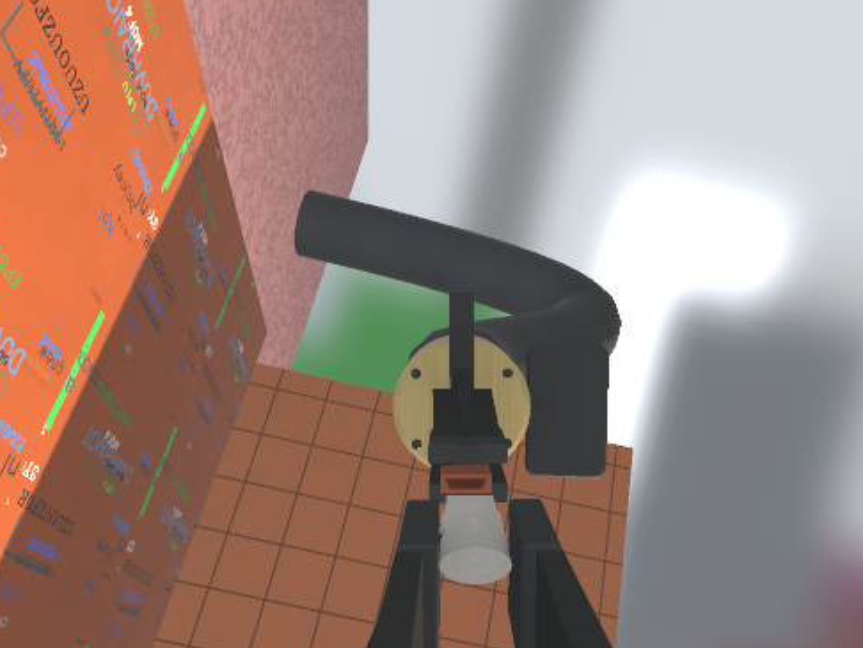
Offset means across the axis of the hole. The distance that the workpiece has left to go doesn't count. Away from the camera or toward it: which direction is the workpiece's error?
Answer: Toward the camera.
